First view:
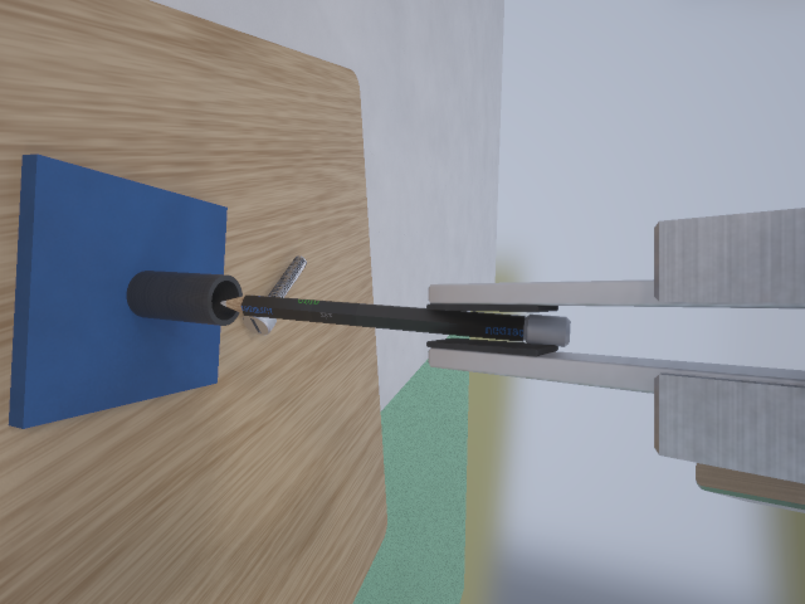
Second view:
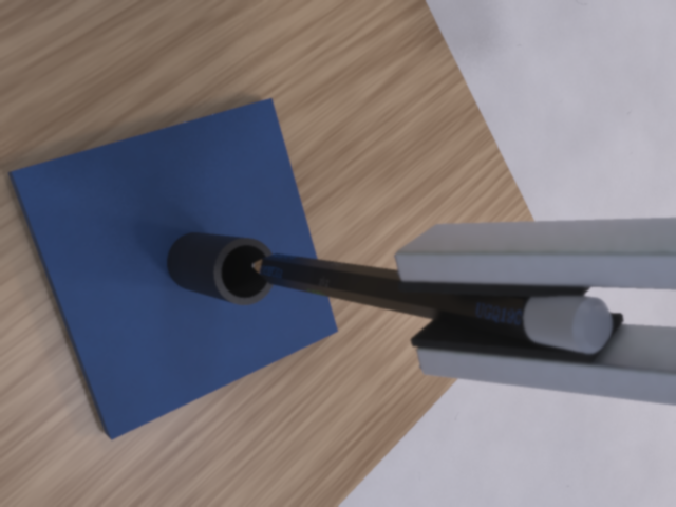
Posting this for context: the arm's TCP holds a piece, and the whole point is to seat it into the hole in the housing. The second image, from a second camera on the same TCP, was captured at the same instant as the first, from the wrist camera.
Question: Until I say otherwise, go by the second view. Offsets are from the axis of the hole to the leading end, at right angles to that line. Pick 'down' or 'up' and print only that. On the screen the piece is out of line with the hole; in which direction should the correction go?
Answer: down
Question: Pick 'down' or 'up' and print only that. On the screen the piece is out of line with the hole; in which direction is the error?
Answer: up
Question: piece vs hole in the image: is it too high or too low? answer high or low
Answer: high
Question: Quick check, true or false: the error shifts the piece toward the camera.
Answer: False
